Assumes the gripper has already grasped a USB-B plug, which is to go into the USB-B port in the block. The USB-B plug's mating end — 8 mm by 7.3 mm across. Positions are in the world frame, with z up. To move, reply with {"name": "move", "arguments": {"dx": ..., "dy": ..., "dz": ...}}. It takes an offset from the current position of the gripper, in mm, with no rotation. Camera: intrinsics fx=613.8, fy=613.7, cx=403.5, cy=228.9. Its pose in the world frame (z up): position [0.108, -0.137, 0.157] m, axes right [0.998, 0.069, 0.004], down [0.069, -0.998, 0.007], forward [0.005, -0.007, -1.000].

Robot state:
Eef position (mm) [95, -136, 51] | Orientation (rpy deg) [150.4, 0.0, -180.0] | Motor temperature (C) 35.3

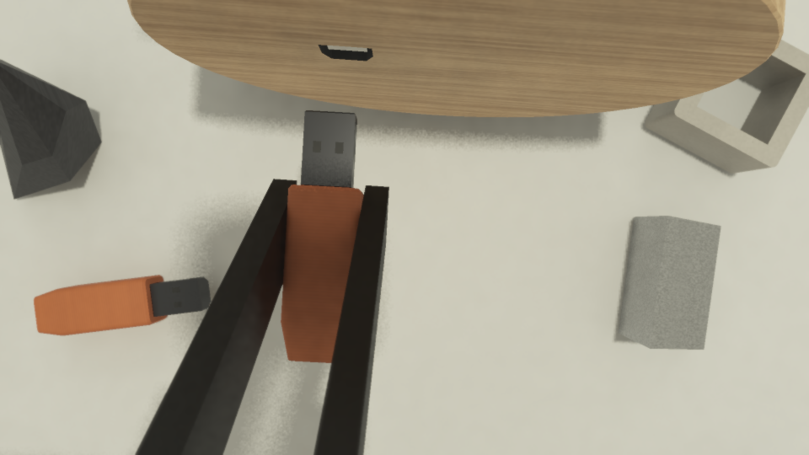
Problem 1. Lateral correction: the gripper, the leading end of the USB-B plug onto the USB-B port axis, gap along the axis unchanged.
{"name": "move", "arguments": {"dx": 2, "dy": 0, "dz": 1}}
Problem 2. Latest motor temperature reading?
35.3 C
